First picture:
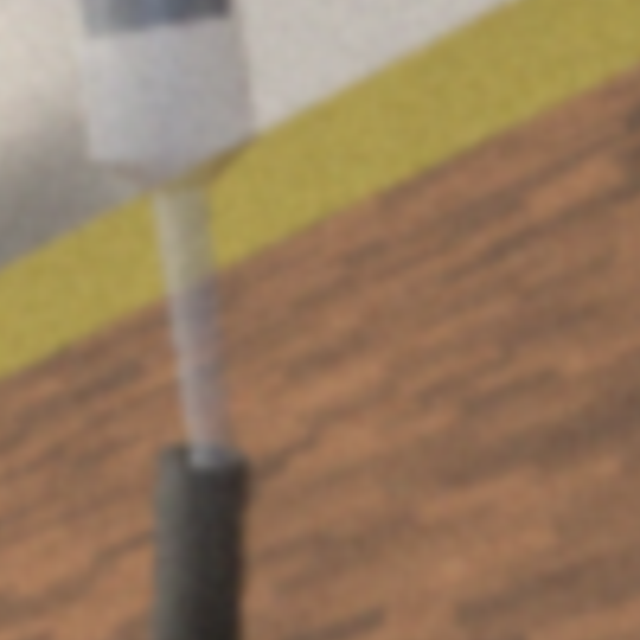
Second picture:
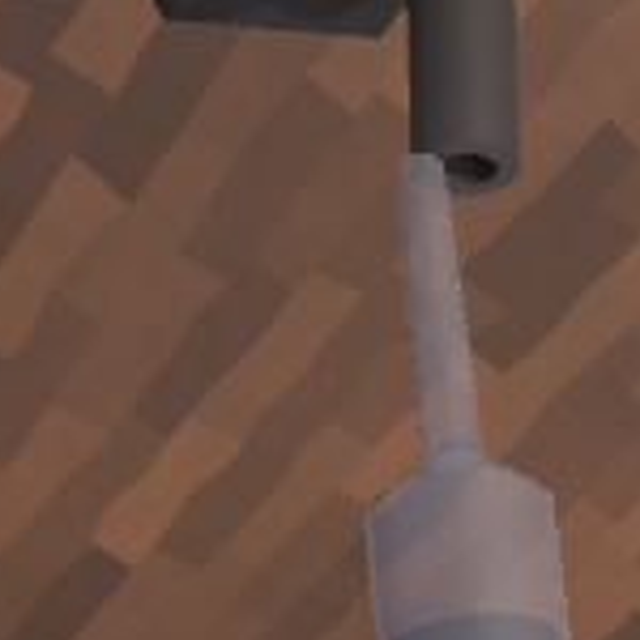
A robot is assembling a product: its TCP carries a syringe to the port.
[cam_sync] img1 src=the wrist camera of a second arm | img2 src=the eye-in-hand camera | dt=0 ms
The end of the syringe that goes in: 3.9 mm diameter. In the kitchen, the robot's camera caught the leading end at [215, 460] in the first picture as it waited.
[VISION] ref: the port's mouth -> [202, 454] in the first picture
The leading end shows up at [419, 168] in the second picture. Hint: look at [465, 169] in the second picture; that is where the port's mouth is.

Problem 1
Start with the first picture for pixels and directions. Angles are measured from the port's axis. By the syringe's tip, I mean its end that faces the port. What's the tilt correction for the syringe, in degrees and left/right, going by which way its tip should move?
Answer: 9° left
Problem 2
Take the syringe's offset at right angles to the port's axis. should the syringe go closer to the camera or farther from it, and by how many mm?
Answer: farther from the camera, 3.0 mm
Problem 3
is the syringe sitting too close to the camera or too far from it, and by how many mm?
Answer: too close to the camera, 3.0 mm
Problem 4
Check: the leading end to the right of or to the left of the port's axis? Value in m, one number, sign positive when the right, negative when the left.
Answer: 0.0009
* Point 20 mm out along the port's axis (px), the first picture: [211, 191]
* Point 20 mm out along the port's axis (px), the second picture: [475, 478]
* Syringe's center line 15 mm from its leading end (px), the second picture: [444, 386]
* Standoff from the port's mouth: 0.0004 m
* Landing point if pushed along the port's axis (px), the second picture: [419, 162]
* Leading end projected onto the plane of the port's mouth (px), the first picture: [214, 465]
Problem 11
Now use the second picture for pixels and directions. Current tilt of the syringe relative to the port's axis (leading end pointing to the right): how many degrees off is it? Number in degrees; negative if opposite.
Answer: -4
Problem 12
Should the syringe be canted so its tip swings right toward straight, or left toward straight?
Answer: Right
